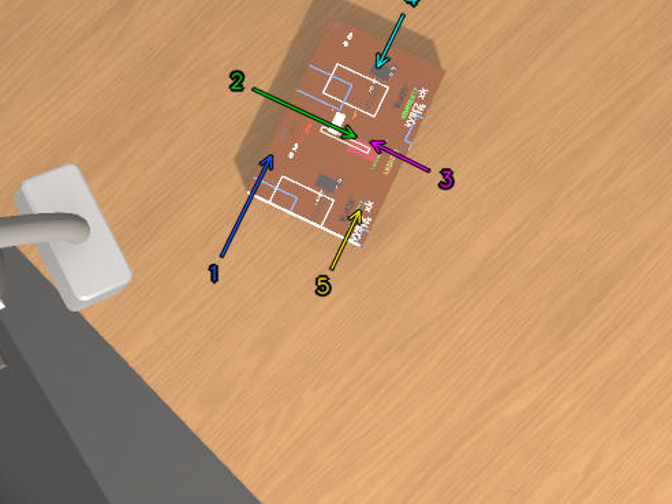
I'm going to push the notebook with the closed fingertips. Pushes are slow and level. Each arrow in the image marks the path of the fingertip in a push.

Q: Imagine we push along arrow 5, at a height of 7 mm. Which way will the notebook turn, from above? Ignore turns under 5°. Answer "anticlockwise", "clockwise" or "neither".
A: anticlockwise
